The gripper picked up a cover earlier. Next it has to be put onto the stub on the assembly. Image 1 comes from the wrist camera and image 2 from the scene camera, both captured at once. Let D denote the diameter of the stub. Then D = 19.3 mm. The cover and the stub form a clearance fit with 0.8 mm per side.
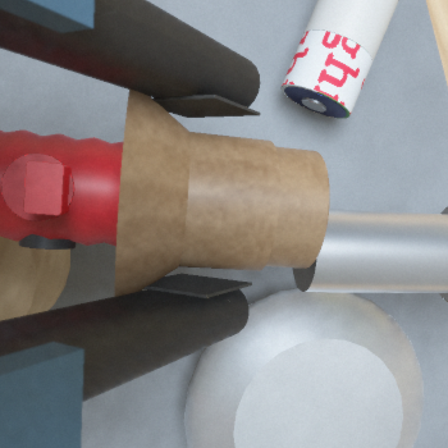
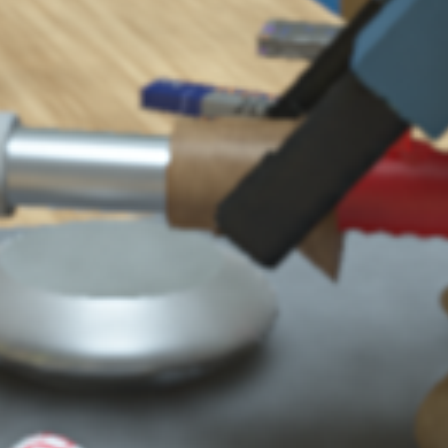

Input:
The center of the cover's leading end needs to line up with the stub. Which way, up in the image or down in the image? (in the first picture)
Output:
Down
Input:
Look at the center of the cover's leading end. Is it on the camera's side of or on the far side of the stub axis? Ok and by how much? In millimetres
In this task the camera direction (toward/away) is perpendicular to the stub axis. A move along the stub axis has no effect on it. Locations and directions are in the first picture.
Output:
Camera's side, 4.8 mm
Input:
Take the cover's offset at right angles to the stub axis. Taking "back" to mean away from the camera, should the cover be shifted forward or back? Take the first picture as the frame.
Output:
back
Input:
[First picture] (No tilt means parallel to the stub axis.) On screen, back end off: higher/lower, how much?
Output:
Higher, 2°
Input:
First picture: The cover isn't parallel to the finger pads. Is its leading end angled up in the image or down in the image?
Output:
Down
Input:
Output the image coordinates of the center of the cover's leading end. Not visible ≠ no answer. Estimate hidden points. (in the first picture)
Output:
[308, 209]
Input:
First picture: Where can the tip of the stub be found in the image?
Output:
[303, 249]
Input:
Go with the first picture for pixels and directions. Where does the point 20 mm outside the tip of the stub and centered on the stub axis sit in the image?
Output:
[216, 247]
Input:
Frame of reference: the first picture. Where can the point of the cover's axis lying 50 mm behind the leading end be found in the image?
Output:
[69, 190]
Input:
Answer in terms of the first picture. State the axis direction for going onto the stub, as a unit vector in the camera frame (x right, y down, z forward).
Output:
[0.98, 0.03, 0.21]
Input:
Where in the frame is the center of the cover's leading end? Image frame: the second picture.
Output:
[174, 173]
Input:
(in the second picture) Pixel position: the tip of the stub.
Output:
[176, 176]
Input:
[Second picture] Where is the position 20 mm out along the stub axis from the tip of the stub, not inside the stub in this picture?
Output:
[260, 182]
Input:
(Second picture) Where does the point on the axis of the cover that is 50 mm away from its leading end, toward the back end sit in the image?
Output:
[389, 189]
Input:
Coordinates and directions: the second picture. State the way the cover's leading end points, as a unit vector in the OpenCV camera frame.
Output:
[-0.99, -0.08, 0.11]
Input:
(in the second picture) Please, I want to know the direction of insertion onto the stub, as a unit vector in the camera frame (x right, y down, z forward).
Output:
[-0.99, -0.07, 0.08]
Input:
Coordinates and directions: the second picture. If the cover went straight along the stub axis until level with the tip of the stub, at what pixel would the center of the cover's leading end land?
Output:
[171, 173]
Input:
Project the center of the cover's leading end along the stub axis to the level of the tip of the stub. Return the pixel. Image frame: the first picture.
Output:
[311, 210]
